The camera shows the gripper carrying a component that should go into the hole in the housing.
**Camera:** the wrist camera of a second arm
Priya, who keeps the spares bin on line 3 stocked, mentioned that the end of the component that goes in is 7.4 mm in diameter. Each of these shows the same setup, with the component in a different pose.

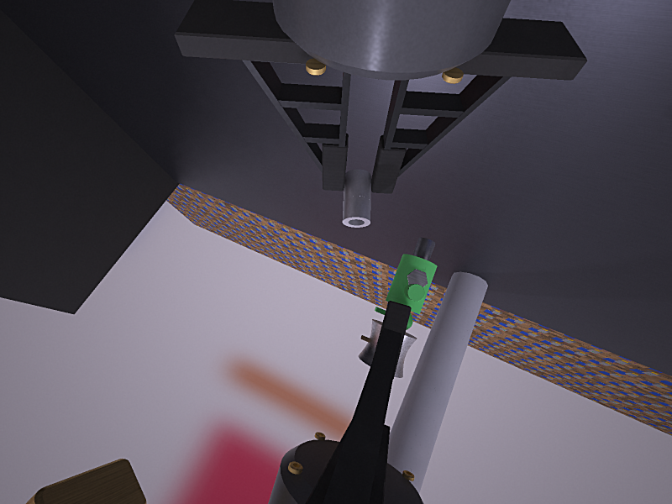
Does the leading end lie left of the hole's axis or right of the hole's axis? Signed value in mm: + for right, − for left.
31.1
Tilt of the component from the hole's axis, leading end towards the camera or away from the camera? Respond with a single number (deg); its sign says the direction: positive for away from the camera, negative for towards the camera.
-6.6
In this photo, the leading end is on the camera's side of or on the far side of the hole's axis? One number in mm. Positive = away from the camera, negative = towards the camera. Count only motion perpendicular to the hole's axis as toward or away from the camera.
0.0
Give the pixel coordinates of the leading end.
[427, 240]
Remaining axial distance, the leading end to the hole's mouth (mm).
9.2 mm

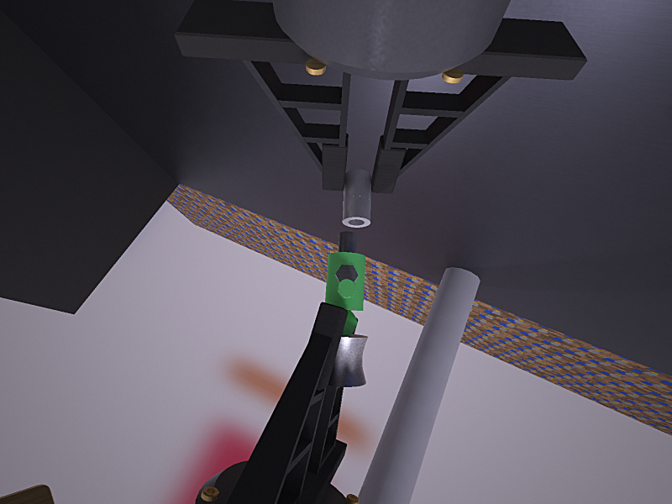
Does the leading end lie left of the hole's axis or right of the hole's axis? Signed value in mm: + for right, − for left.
-3.4
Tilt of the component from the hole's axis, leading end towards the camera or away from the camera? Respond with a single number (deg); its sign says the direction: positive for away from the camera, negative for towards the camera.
-3.9
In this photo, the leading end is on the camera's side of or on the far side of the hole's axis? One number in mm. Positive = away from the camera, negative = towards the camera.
-12.3
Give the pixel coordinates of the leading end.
[348, 233]
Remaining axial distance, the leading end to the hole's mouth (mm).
10.0 mm

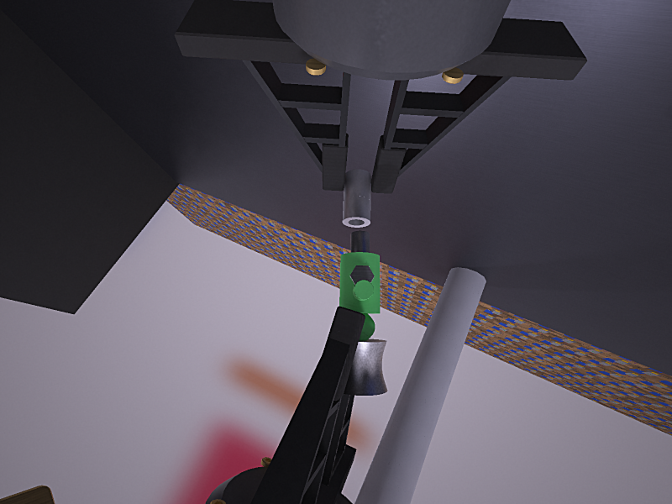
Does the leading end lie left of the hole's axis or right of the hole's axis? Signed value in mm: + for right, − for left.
1.8
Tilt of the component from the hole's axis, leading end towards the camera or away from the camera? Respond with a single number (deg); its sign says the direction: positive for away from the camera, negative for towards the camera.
-2.6
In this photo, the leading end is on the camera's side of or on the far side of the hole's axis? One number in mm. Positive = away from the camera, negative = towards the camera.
-17.1
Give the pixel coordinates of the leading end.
[360, 233]
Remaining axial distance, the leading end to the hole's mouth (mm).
11.3 mm
